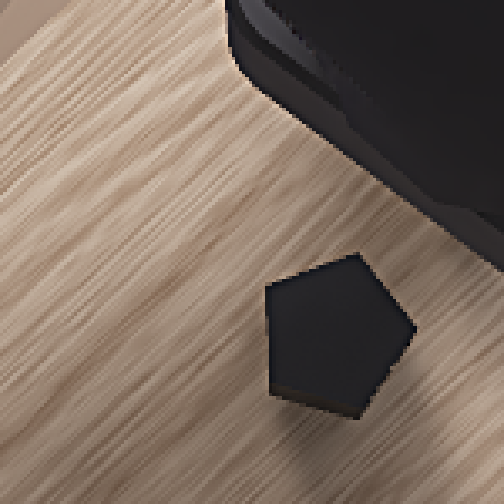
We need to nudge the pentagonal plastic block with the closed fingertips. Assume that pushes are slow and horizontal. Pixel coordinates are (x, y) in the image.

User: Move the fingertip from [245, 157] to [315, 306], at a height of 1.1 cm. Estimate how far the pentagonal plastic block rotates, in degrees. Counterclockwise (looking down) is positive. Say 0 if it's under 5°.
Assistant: 0

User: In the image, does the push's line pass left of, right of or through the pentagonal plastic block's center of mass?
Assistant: Through it

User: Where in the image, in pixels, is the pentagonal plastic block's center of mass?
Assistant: [333, 339]

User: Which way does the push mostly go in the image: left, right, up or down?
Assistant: down
